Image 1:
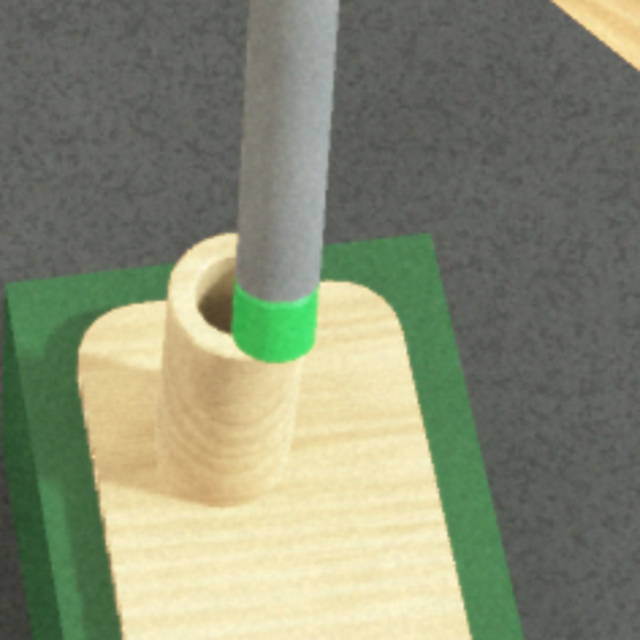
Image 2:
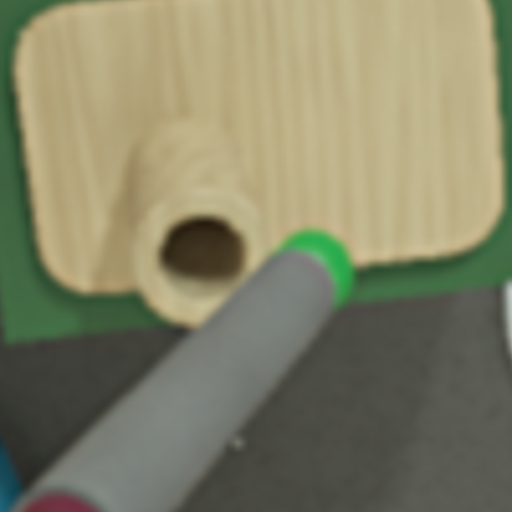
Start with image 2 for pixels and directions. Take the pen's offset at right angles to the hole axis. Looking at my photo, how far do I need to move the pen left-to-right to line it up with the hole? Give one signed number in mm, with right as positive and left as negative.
-13.7 mm
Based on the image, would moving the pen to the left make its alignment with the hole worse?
No
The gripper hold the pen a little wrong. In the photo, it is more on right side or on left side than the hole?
Right side
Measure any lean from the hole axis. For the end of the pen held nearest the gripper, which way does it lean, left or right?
left
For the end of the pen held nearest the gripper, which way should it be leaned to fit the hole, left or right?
right
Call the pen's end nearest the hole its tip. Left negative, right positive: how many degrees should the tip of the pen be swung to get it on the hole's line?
-21°
